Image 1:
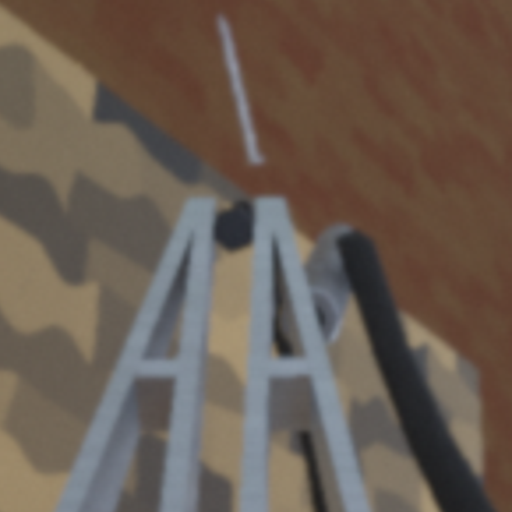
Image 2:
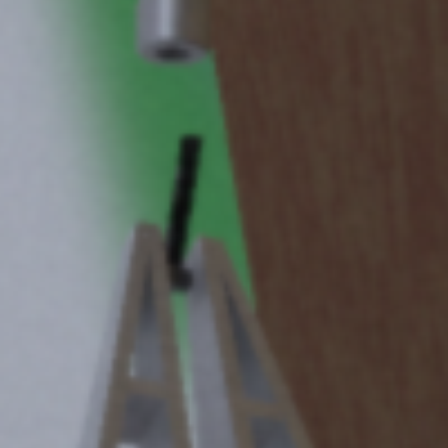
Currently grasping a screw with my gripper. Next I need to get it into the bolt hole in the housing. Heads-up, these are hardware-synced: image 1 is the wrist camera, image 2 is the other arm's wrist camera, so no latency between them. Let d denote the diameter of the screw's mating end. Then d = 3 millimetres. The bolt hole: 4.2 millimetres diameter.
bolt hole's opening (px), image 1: [309, 319]
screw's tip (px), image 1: [242, 211]
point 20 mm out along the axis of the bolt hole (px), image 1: [287, 367]
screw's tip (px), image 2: [192, 137]
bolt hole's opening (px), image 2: [173, 54]
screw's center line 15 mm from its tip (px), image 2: [173, 257]
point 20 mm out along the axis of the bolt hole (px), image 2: [170, 230]
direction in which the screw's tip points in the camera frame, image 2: [0.15, -0.94, 0.30]
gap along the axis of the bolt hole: 4.5 mm
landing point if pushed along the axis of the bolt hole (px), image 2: [192, 102]
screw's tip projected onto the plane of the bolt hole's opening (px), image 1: [248, 205]
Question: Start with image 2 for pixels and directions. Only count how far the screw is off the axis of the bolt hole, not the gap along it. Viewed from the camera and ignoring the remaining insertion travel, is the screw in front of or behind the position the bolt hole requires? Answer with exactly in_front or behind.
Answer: behind
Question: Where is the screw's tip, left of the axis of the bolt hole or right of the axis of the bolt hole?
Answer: right
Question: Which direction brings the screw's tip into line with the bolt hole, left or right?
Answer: left
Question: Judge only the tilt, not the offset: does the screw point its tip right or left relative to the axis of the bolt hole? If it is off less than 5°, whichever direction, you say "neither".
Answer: right
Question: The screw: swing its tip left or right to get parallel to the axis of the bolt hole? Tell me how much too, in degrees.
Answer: left, 8°
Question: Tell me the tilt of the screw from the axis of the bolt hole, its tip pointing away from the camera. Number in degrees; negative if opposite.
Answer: -2
